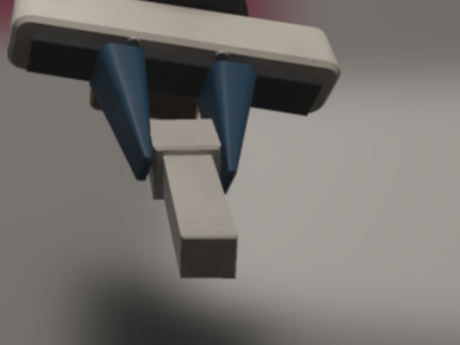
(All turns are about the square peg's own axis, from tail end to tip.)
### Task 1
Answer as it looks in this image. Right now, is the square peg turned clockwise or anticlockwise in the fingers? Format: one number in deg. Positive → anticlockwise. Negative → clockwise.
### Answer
13
